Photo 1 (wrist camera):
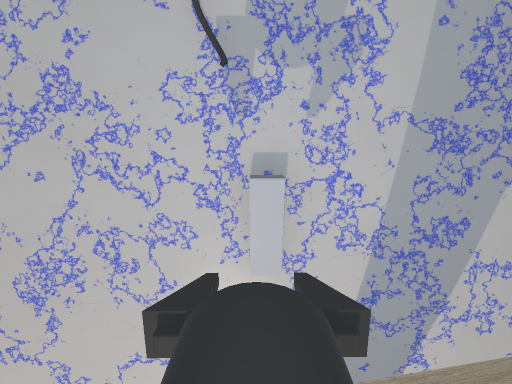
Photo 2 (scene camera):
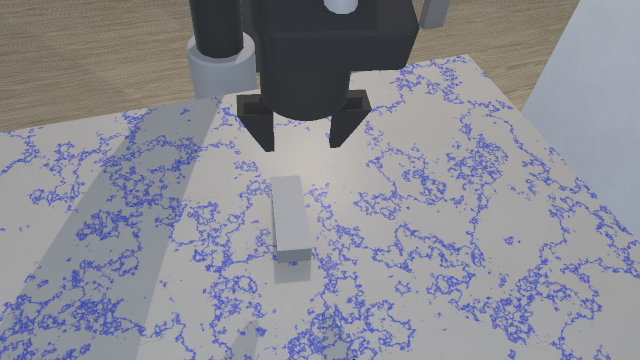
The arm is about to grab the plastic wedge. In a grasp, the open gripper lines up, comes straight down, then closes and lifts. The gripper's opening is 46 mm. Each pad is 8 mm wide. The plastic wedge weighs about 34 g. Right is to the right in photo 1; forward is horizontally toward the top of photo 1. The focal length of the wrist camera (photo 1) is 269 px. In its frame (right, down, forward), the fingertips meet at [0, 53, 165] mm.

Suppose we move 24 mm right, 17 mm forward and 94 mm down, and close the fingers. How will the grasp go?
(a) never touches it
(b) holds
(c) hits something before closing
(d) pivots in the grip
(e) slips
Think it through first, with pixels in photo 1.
Open fingertips: [257, 210] and [305, 210]
Their height above the table: 7 mm
Way in: a finger hits the plastic wedge at [257, 208].
Answer: c

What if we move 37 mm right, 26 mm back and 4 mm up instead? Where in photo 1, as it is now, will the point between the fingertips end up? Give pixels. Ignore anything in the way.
[316, 320]

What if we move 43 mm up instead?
[256, 328]

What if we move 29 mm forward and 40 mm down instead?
[256, 214]

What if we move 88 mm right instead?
[399, 278]
